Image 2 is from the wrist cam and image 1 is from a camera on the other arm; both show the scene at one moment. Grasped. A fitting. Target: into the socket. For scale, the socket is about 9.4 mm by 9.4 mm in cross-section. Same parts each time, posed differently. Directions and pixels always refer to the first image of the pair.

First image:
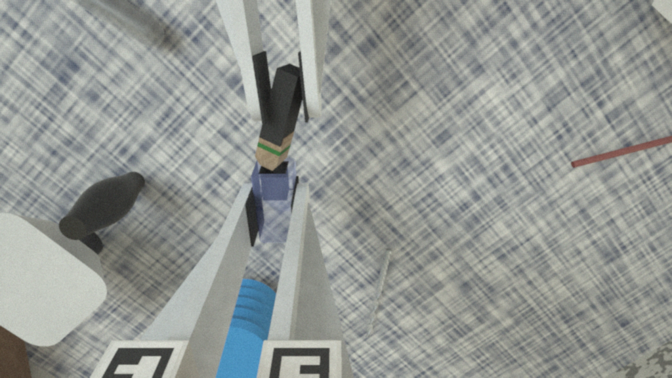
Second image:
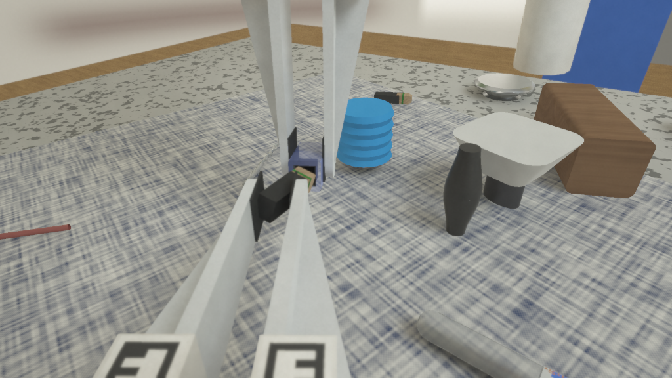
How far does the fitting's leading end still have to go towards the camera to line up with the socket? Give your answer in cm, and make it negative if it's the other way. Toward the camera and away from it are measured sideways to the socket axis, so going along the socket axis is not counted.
0.00
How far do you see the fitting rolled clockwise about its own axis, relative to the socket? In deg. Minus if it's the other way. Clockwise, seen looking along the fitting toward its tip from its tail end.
19.1
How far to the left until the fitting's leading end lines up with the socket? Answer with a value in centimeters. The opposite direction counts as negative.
-0.17
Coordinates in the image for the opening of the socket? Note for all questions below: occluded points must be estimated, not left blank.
(273, 167)
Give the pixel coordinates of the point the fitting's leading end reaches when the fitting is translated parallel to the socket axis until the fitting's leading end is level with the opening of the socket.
(269, 167)
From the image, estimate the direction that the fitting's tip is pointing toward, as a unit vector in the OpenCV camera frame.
[-0.30, 0.80, 0.51]
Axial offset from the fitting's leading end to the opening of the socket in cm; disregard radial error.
0.12 cm

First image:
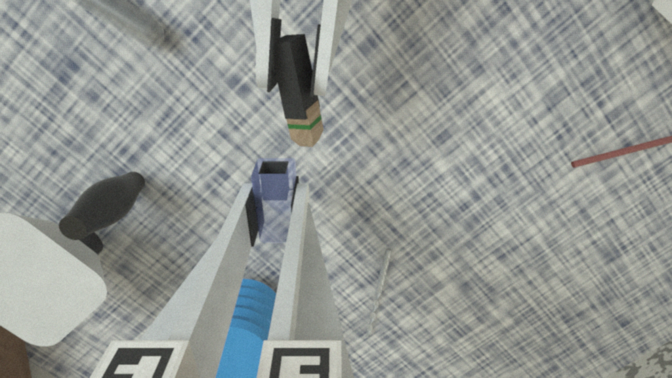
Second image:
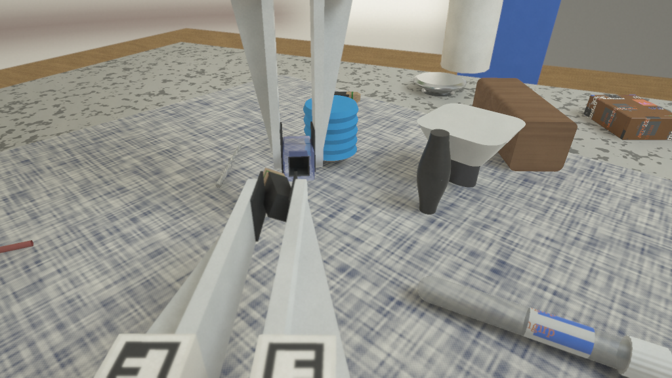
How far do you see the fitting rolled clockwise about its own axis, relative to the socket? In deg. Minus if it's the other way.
24.2
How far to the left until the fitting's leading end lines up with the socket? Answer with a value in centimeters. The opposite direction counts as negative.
1.41
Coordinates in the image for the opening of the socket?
(273, 167)
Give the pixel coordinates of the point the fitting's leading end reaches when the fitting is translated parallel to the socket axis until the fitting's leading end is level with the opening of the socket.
(310, 165)
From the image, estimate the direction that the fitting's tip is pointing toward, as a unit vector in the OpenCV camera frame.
[0.15, 0.83, 0.54]
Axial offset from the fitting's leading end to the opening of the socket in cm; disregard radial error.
0.96 cm

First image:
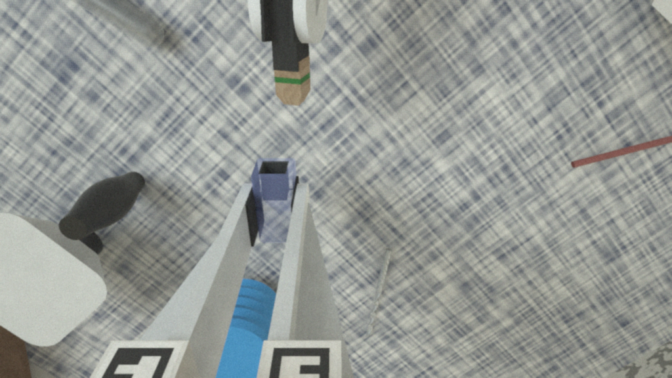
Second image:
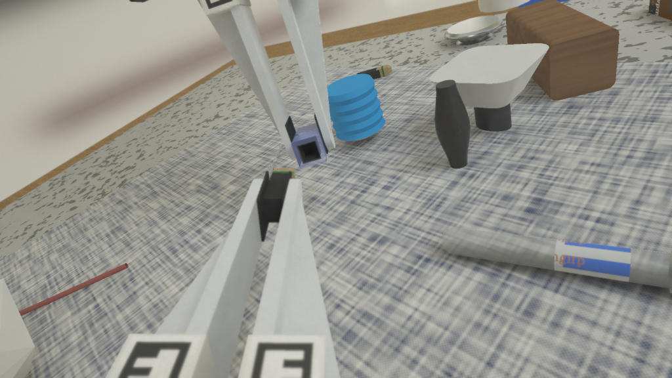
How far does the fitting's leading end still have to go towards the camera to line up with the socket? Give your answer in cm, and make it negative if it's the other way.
-0.15
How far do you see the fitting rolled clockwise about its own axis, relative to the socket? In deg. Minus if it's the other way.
17.1
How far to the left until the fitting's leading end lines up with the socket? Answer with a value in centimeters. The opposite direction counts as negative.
0.92
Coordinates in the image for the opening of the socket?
(273, 167)
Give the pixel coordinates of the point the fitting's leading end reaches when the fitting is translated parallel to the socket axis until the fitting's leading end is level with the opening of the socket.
(298, 167)
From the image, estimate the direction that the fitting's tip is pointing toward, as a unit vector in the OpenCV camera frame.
[0.00, 0.85, 0.52]
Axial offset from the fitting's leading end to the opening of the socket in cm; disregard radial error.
2.60 cm
